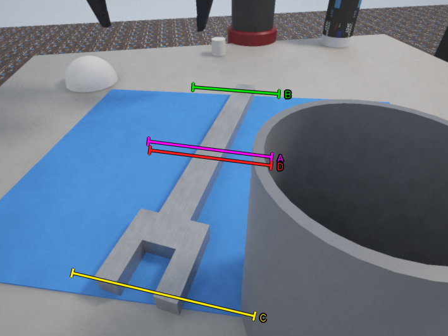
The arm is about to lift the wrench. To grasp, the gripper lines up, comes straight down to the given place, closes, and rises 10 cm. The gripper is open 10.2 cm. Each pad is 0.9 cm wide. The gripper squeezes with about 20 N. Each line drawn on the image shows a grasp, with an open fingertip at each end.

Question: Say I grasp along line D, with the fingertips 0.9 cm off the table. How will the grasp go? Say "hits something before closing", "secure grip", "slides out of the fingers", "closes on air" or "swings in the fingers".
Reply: secure grip
